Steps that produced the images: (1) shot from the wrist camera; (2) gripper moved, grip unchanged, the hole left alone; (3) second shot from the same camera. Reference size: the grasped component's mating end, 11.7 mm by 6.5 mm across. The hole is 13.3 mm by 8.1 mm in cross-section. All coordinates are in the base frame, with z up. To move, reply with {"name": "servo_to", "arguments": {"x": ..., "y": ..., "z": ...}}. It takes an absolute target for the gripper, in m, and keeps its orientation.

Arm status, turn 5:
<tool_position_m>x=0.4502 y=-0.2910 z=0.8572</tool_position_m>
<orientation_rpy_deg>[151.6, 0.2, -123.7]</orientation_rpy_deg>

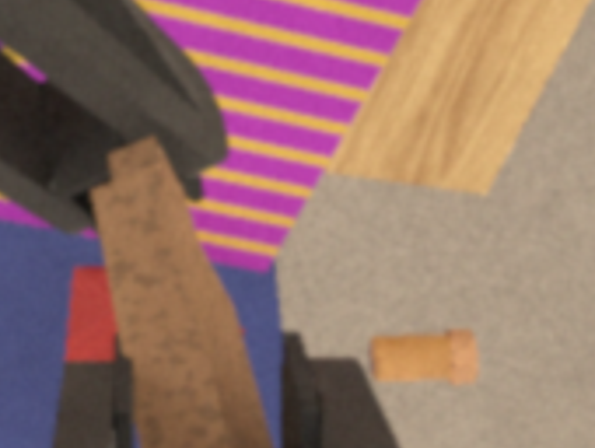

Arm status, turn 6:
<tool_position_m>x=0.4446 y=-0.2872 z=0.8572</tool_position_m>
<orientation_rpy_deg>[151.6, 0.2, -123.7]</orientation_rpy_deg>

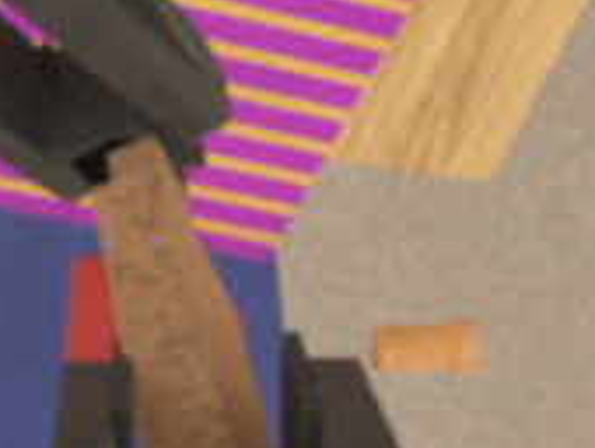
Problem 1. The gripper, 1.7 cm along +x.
{"name": "servo_to", "arguments": {"x": 0.4616, "y": -0.2872, "z": 0.8572}}
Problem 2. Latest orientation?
[151.6, 0.2, -123.7]
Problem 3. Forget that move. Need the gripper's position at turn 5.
x=0.4502 y=-0.2910 z=0.8572
